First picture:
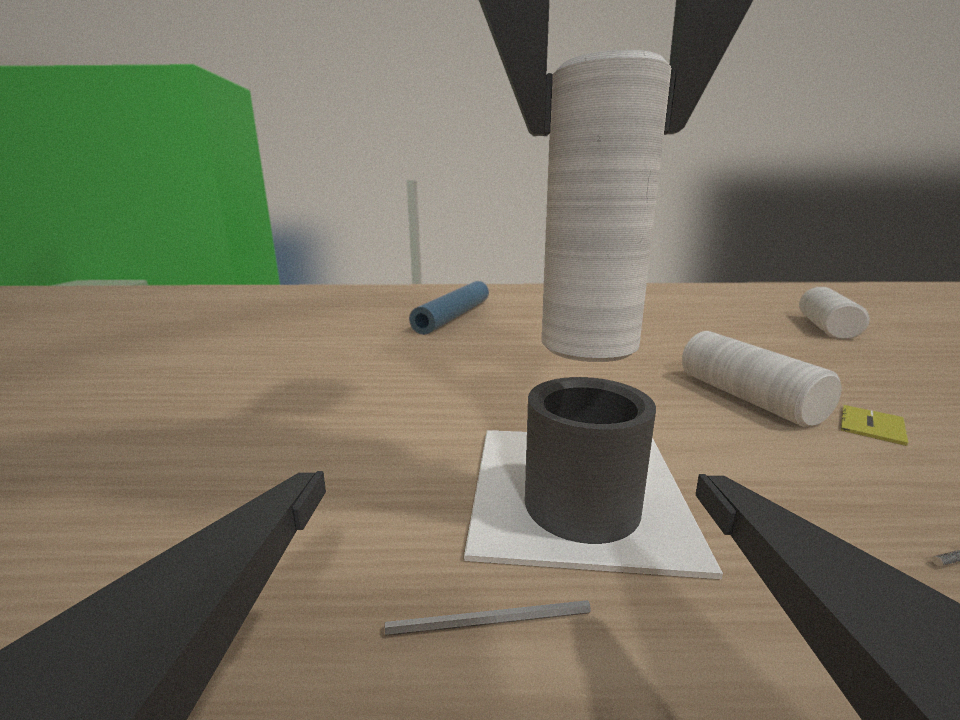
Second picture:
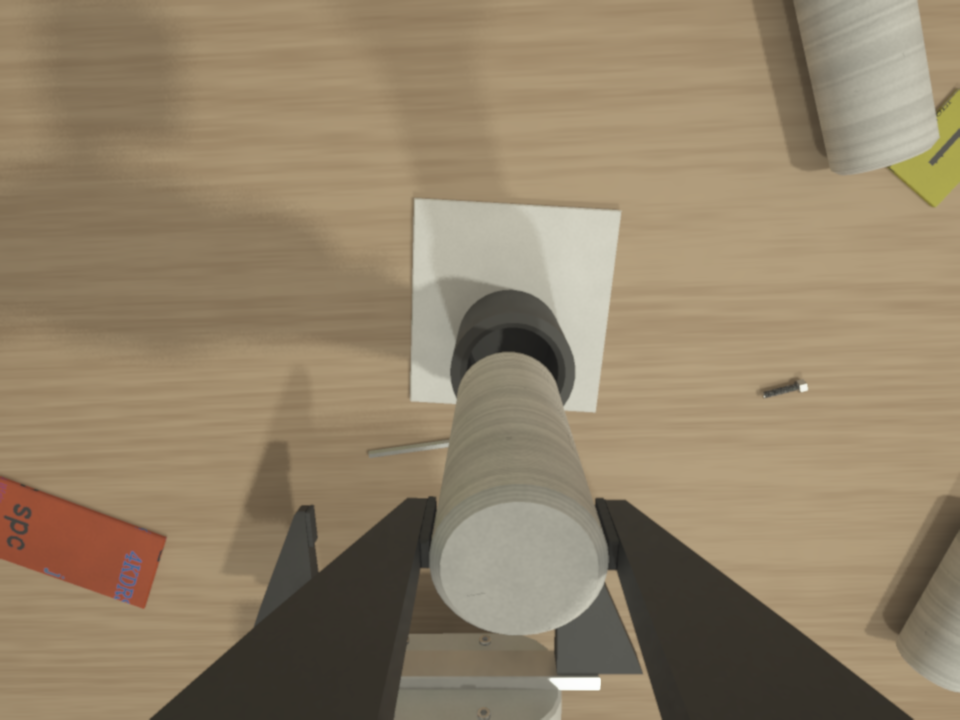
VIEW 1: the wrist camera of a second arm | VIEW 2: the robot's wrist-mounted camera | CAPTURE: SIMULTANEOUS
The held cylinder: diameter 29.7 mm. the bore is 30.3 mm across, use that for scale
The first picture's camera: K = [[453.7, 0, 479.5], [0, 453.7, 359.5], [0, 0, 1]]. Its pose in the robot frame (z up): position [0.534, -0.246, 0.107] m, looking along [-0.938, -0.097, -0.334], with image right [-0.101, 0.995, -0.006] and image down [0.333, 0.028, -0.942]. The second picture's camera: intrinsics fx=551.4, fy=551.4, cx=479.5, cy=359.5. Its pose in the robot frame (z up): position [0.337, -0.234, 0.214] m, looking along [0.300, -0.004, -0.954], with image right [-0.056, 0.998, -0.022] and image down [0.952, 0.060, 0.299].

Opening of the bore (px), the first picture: (590, 399)
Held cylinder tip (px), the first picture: (588, 348)
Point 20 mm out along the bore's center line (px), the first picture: (595, 341)
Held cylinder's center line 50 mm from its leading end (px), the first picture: (601, 176)
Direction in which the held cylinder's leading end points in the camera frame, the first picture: [0.01, 0.94, 0.33]
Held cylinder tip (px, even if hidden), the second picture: (507, 398)
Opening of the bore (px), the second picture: (512, 374)
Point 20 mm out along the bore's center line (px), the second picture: (515, 396)
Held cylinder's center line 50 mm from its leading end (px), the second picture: (513, 486)
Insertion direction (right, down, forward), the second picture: [0.02, -0.30, 0.95]
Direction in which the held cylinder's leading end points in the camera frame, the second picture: [0.02, -0.30, 0.95]
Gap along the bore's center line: 18 mm
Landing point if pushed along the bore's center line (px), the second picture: (506, 378)
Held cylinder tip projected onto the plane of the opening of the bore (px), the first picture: (584, 401)

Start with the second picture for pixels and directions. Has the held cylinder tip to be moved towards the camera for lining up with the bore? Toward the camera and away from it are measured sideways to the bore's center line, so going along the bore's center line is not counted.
Yes

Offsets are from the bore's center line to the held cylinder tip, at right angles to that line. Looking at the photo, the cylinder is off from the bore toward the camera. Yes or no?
No
